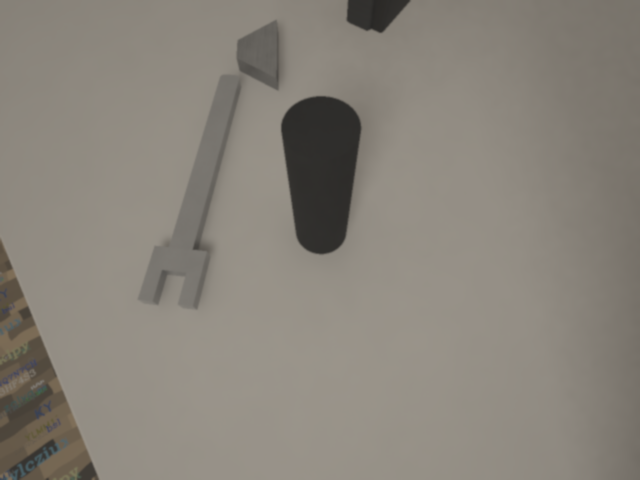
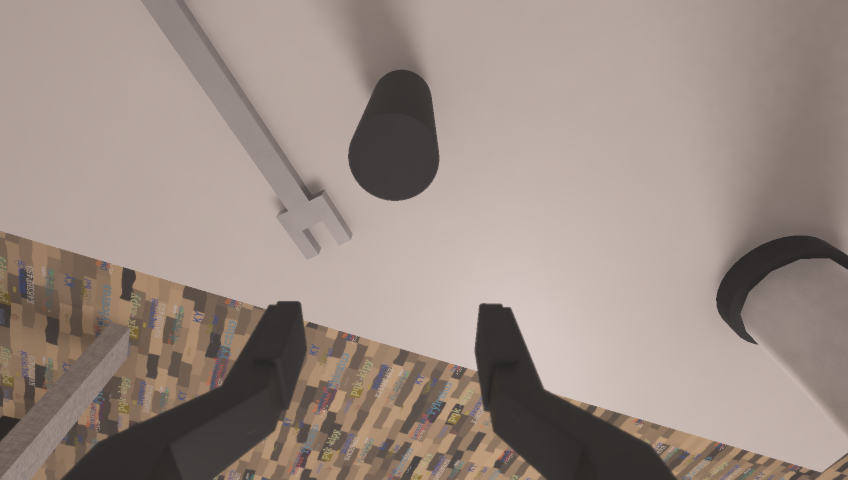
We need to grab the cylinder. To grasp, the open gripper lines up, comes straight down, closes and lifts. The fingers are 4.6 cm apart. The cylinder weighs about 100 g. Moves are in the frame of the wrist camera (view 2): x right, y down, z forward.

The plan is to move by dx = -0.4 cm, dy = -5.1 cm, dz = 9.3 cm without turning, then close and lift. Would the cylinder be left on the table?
Yes.
